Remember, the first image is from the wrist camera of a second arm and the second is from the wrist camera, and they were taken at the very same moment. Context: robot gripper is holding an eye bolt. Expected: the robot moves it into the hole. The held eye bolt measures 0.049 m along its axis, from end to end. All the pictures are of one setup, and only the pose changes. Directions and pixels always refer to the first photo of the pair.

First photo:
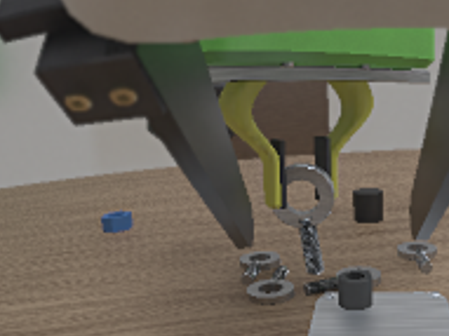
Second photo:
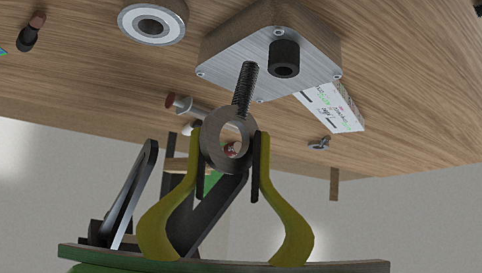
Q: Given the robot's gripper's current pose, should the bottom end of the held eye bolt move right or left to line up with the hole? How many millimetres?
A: right, 17.4 mm

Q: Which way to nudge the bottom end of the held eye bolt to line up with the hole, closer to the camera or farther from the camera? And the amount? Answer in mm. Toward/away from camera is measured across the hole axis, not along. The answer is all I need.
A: farther, 2.0 mm

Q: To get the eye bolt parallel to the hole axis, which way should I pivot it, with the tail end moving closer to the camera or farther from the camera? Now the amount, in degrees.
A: farther, 5°
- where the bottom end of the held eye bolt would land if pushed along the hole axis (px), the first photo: (315, 279)

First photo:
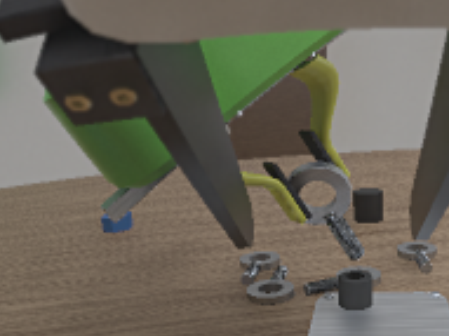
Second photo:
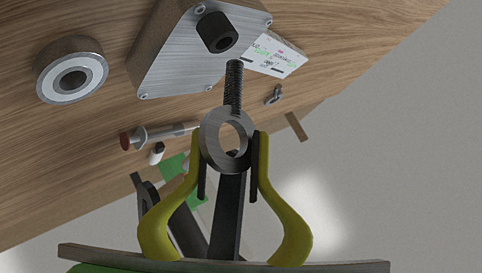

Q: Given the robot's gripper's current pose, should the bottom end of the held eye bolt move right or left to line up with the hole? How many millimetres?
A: left, 1.2 mm

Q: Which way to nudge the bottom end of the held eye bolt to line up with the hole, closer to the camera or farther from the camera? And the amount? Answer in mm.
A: farther, 1.6 mm

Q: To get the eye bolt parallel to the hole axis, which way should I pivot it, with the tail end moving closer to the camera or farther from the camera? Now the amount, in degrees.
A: farther, 20°
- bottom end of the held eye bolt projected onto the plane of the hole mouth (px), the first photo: (357, 277)
